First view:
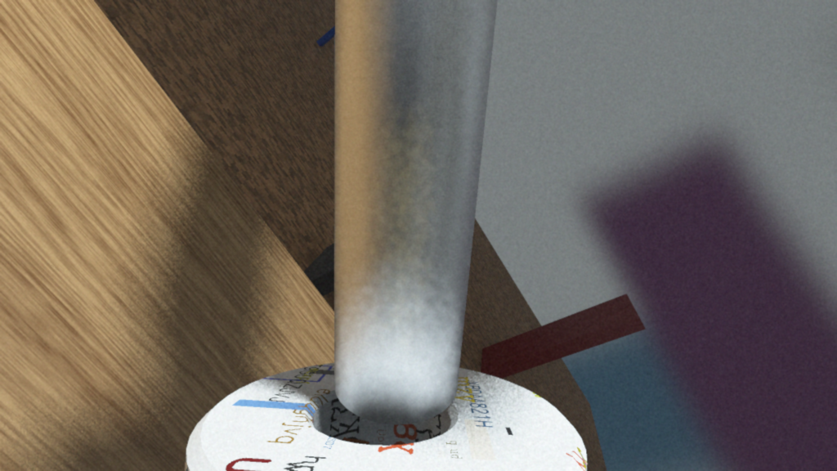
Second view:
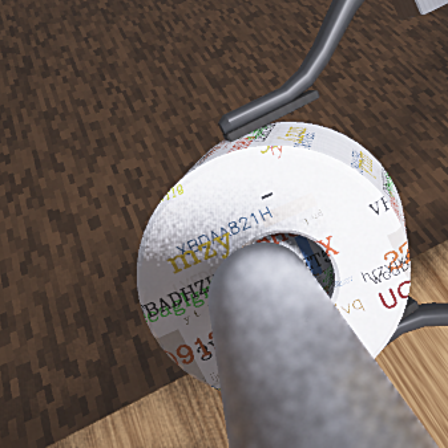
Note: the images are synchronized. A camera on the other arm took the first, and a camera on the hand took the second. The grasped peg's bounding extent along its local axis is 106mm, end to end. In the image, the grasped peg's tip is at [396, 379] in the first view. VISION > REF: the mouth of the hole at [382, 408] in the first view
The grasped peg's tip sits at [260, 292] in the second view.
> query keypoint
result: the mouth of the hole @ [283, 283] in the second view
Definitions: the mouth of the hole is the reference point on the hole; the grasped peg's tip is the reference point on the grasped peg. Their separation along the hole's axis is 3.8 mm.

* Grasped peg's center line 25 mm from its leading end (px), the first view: [403, 250]
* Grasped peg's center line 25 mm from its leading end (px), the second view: [276, 331]
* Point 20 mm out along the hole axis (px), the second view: [269, 329]
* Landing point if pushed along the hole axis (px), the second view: [263, 284]
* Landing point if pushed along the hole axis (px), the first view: [395, 400]
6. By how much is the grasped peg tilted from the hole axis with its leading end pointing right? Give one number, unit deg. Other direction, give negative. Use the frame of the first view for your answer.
0.1
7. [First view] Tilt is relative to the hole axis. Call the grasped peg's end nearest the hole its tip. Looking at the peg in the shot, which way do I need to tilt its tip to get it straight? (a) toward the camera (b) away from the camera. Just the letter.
a
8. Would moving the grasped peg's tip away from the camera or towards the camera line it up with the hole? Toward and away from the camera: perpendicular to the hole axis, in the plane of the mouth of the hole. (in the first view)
Towards
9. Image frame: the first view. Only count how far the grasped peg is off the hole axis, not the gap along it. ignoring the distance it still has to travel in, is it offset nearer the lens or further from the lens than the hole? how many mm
further from the lens, 4.1 mm
